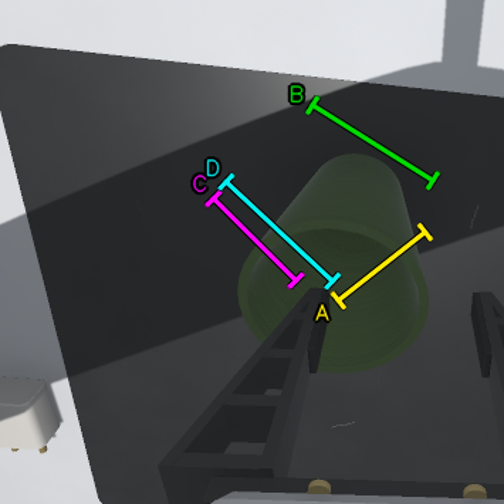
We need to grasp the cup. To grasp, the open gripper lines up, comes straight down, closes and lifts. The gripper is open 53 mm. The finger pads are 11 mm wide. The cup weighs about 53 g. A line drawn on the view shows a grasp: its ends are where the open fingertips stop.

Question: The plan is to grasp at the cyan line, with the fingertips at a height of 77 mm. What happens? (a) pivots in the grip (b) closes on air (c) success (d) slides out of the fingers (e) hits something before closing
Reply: c
